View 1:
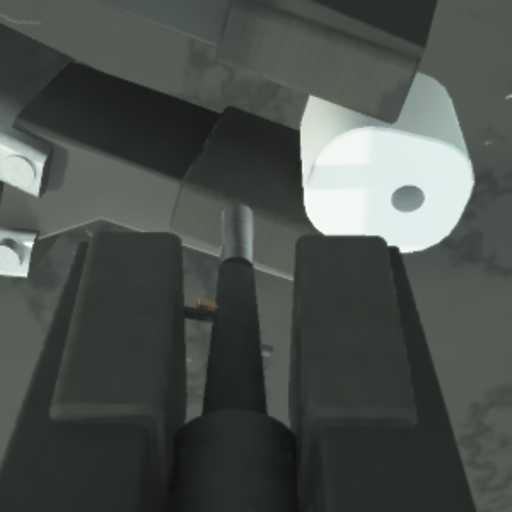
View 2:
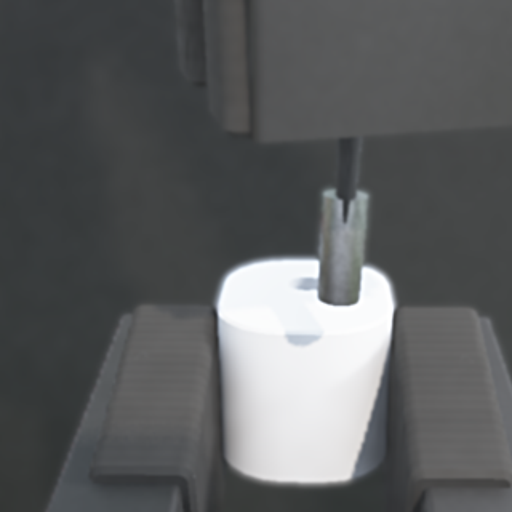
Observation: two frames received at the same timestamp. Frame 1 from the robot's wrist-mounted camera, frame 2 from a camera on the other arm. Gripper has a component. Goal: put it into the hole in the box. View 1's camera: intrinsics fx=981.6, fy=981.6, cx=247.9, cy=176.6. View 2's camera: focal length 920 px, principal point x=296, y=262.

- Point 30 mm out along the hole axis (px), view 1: x=447, y=387
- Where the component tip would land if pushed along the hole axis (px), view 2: x=337, y=372
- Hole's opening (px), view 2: x=306, y=283
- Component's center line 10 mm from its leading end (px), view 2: x=346, y=178
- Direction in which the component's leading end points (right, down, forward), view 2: [-0.05, 0.95, 0.32]

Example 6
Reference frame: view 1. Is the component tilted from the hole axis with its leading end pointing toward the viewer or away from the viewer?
Toward
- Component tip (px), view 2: x=338, y=299
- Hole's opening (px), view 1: x=407, y=198
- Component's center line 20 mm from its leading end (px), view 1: x=235, y=349
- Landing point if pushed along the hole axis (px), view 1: x=238, y=181
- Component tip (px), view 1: x=237, y=215

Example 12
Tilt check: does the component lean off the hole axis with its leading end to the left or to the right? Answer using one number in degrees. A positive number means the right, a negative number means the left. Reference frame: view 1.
0

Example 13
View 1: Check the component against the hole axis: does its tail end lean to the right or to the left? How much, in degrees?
0 deg

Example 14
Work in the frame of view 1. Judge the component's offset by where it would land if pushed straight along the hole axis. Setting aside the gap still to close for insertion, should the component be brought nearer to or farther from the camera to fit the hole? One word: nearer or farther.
farther

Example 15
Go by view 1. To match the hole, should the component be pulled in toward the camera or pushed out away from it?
Pushed out
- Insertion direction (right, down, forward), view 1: [0.01, -0.57, 0.82]

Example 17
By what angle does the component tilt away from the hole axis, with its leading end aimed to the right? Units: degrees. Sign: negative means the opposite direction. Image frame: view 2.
-3
